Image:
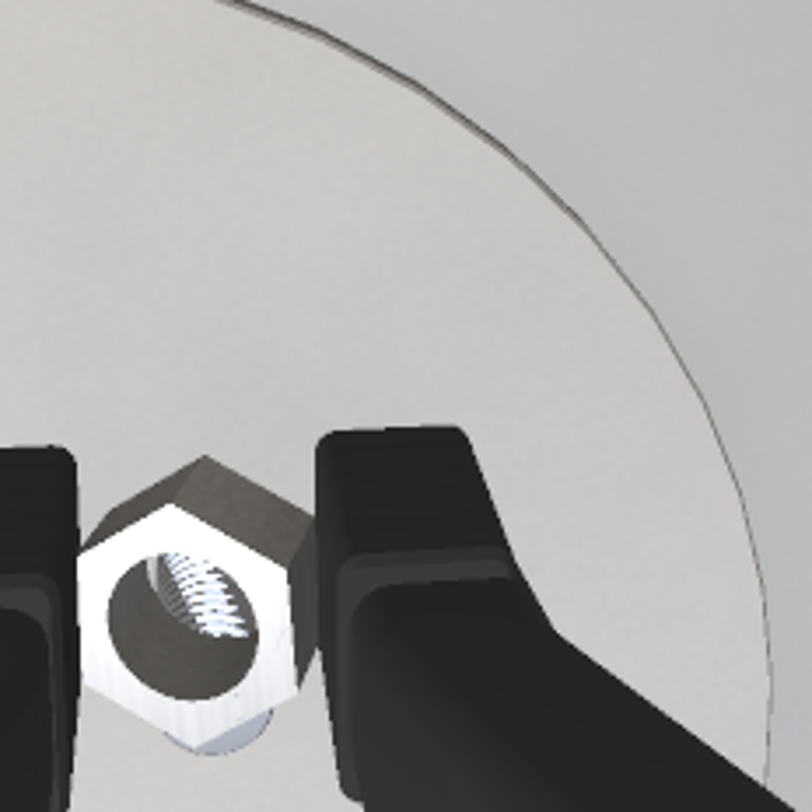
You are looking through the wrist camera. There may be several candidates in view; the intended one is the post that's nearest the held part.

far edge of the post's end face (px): (217, 757)
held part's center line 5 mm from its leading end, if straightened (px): (219, 614)

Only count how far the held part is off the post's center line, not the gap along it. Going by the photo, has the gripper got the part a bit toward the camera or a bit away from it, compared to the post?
A bit toward the camera, 11.7 mm.
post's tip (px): (214, 704)
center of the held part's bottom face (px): (217, 568)
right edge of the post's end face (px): (274, 699)
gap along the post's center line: 3.8 mm
